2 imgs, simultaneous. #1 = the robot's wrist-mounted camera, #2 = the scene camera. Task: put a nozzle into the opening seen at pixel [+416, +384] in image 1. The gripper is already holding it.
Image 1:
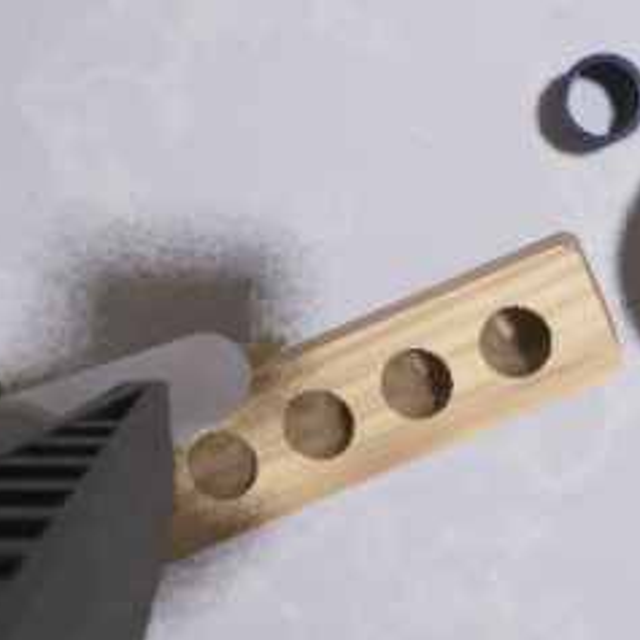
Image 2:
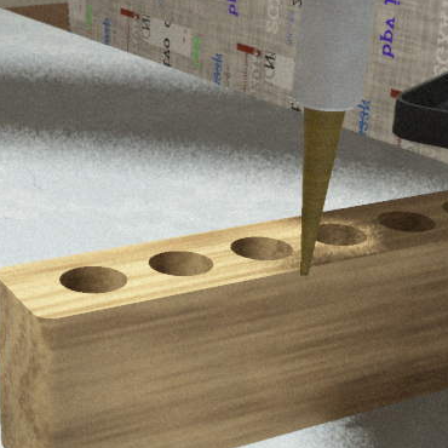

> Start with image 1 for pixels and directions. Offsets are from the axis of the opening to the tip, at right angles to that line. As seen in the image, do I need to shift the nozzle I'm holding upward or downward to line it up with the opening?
downward

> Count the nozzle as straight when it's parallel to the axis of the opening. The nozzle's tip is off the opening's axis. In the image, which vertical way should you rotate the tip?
Up

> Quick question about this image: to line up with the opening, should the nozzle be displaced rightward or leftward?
It should be displaced rightward.

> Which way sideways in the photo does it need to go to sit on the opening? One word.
right
